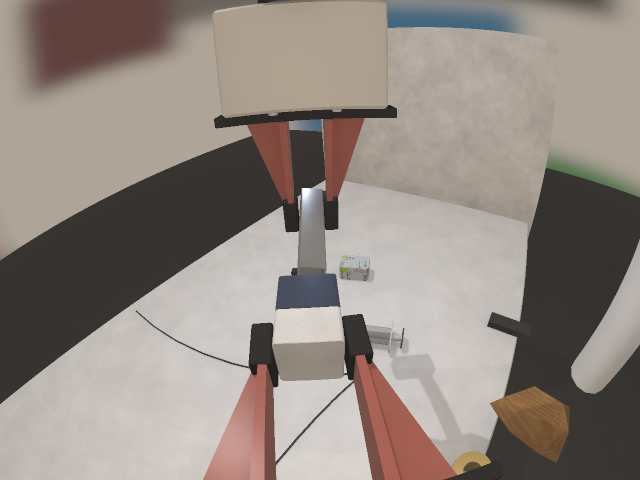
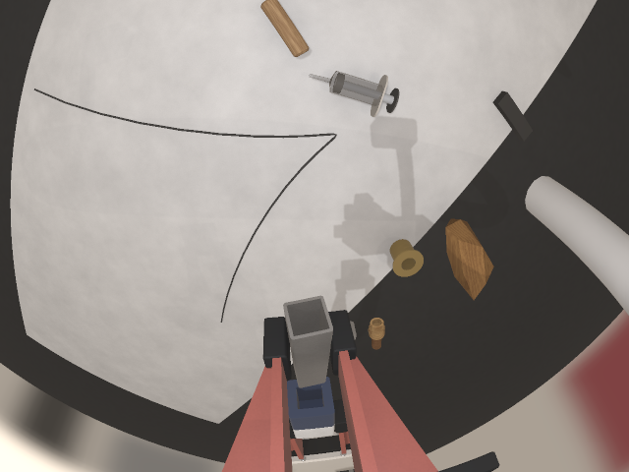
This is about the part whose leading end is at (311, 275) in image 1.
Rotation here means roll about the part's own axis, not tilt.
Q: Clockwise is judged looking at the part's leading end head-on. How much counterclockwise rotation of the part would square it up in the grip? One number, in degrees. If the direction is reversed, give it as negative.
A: 7.7
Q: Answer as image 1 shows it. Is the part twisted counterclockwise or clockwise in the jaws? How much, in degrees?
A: 7.7° clockwise
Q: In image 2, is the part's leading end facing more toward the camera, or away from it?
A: Away
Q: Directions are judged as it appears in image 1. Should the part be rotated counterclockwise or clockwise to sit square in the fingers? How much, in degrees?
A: 7.7° counterclockwise
